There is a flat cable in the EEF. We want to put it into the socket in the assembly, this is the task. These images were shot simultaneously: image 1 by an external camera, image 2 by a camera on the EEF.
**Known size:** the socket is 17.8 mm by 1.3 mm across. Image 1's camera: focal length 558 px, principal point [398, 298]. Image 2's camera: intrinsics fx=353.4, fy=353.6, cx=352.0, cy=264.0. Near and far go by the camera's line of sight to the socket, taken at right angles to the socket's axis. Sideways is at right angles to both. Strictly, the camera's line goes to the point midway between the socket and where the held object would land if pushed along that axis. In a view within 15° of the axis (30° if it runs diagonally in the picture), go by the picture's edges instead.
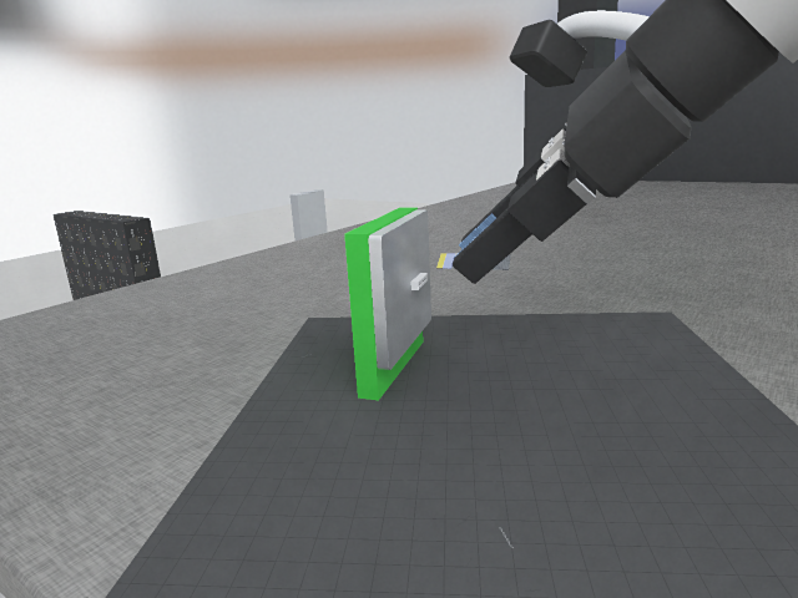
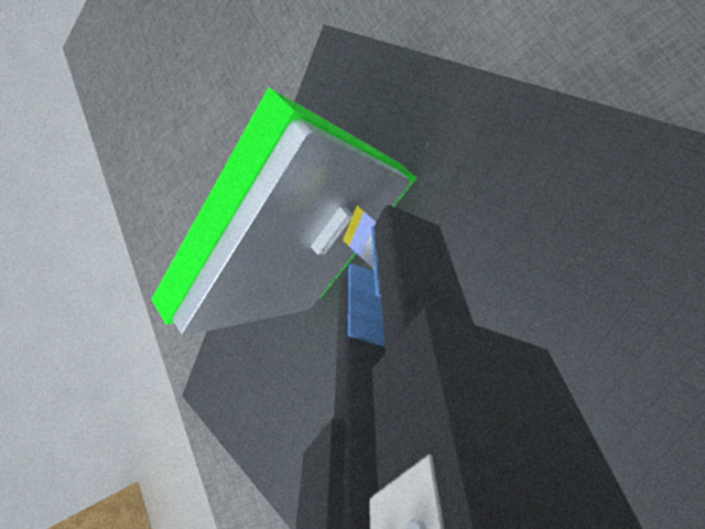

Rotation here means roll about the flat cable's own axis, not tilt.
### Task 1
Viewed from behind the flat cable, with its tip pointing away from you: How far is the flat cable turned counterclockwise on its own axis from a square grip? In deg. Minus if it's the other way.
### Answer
6
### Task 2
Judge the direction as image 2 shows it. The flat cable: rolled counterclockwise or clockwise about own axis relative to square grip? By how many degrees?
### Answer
Counterclockwise, 6 deg
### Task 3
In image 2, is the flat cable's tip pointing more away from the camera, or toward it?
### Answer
Away
